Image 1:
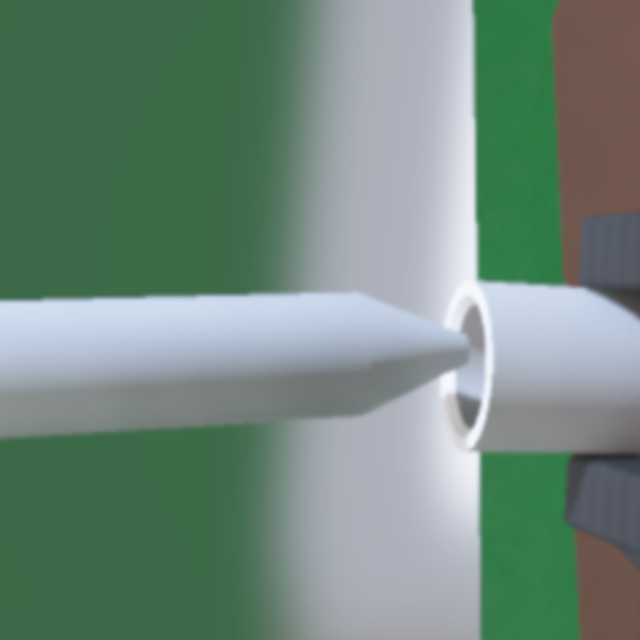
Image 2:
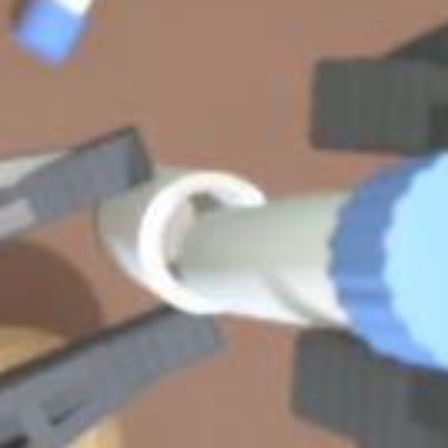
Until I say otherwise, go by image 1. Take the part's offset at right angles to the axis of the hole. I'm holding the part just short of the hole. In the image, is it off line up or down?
up
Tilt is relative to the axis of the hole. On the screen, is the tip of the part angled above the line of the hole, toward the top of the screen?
Yes
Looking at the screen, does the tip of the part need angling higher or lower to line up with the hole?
Lower
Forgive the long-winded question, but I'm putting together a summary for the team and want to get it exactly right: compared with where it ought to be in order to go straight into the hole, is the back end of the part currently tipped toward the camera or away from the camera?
Away
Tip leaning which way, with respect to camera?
Toward the camera.
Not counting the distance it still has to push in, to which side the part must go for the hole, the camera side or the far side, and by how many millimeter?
To the far side, 1 mm.
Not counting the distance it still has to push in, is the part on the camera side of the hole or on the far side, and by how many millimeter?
On the camera side, 1 mm.
